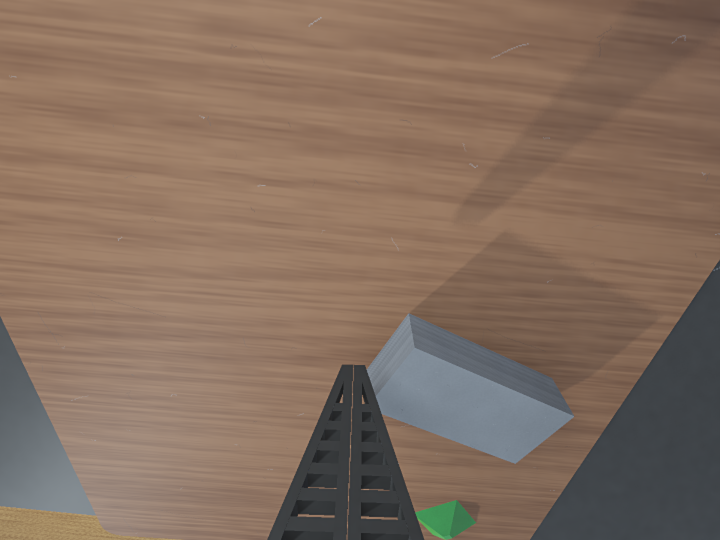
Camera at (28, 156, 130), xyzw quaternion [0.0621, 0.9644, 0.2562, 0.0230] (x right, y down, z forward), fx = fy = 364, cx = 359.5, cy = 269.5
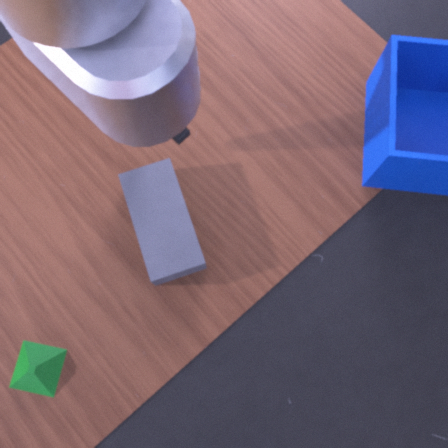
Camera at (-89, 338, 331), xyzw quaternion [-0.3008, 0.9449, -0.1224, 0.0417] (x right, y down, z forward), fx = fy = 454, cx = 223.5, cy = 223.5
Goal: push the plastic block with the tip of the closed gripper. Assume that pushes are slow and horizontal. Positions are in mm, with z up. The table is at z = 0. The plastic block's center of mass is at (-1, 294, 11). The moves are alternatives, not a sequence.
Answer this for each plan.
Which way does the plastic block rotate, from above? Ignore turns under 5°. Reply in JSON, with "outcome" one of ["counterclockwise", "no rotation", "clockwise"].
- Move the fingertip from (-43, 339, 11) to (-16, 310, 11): {"outcome": "no rotation"}
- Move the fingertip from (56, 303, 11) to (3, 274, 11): {"outcome": "clockwise"}
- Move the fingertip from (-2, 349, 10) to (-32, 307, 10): {"outcome": "counterclockwise"}
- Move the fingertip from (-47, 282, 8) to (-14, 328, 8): {"outcome": "clockwise"}
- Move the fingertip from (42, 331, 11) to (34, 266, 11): {"outcome": "clockwise"}
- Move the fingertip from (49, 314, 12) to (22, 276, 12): {"outcome": "clockwise"}
